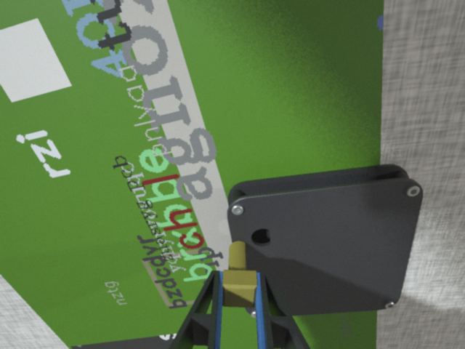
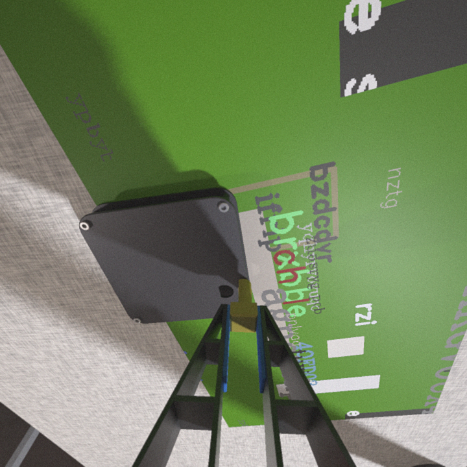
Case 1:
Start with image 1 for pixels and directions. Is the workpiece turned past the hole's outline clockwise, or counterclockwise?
clockwise
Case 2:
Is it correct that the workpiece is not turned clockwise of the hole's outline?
No
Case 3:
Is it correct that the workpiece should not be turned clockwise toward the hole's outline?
Yes
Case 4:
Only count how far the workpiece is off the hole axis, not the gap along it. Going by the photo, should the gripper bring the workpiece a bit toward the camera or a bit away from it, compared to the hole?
A bit toward the camera, 5.7 mm.
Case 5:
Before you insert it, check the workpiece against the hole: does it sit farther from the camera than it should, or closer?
Farther
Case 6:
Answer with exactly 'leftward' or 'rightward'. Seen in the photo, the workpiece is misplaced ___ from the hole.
leftward
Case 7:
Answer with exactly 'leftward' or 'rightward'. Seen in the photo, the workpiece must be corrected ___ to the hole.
rightward
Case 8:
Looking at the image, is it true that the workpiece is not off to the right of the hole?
Yes
